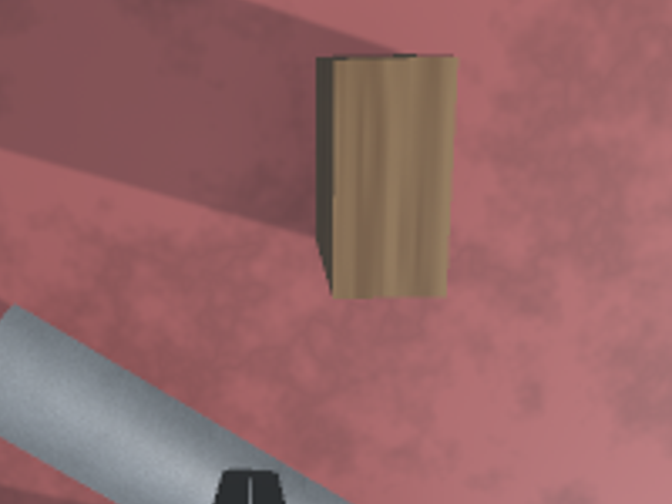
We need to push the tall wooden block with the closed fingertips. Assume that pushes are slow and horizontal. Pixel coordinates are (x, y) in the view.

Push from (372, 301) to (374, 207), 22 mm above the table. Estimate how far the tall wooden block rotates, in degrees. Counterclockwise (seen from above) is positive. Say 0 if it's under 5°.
0
